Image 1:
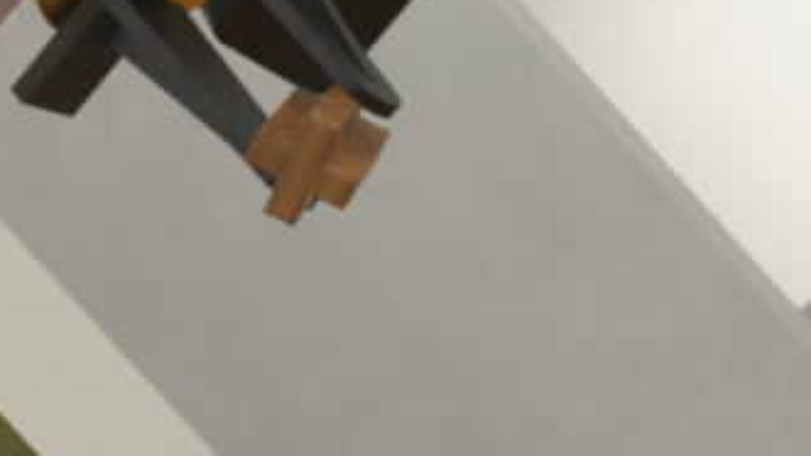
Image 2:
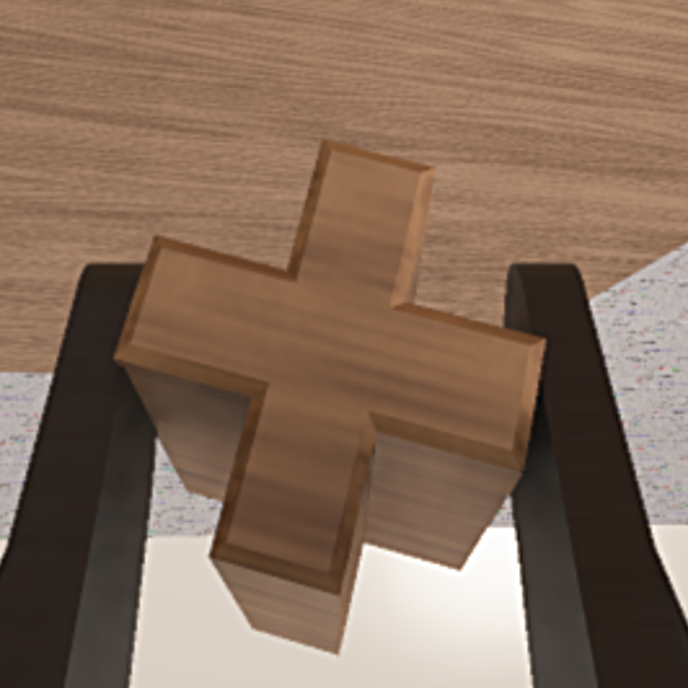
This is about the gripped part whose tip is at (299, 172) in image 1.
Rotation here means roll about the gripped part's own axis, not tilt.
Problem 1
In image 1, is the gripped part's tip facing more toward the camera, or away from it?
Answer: toward
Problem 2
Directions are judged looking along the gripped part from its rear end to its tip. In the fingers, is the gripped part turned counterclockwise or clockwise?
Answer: clockwise
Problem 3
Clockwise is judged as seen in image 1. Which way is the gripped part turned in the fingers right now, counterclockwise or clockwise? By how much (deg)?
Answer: counterclockwise, 15°
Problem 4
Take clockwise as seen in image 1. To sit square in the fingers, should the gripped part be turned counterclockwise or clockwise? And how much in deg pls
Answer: clockwise, 15°
